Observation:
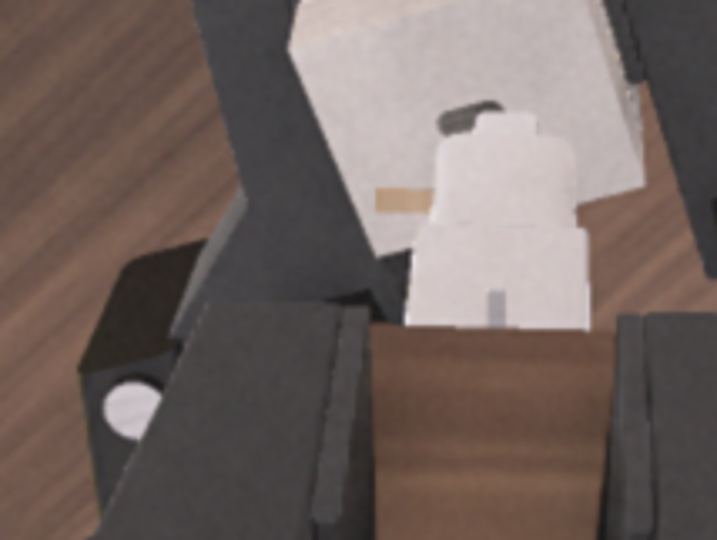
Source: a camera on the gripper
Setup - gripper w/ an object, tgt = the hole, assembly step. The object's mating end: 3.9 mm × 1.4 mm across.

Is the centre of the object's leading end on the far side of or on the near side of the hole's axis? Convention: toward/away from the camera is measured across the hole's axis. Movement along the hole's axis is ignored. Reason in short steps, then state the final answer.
Leading end at (507, 122), hole at (470, 119)
Gap along the axis ≈ 3.0 mm
Pushed straight in, it lands at (508, 97)
Its miss has a component of 23.2 px to the near side
Scale that way ≈ 14.37 px/mm
Offset = 23.2 / 14.37 = 1.6 mm
So: near side
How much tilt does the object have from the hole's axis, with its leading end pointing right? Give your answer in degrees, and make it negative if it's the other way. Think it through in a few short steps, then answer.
Leading end at (507, 122)
30 mm back along its center line: (494, 404)
If it were straight, that would be at (497, 426)
The difference has a component of 4.6 px left
At about 20.59 px/mm, that's 4.6 / 20.59 = 0.2 mm
Its back end leans asin(0.2 / 30) = 0° that way
So: 0
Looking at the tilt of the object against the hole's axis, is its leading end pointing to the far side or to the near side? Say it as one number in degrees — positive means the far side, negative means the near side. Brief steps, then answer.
If it were straight, the object would be seen about 29° from end-on
It's seen about 27° from end-on
Its back end leans 29 - 27 = 2° to the near side, so its leading end points to the far side
So: 2
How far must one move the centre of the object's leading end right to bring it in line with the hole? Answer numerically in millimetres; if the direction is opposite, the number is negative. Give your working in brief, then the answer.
Leading end at (507, 122), hole at (470, 119)
Gap along the axis ≈ 3.0 mm
Pushed straight in, it lands at (508, 97)
Its miss has a component of 36.4 px right
Scale that way ≈ 16.26 px/mm
Offset = 36.4 / 16.26 = 2.2 mm
So: -2.2
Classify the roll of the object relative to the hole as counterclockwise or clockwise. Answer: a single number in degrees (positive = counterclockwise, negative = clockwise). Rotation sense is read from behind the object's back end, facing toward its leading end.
-19
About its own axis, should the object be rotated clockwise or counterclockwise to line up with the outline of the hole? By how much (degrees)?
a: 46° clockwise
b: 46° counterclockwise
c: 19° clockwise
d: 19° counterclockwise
d
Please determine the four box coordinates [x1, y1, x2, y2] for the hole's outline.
[436, 99, 505, 138]
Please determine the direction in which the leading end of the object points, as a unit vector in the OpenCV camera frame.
[0.02, -0.56, 0.83]
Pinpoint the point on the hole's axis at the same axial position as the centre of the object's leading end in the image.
(469, 143)
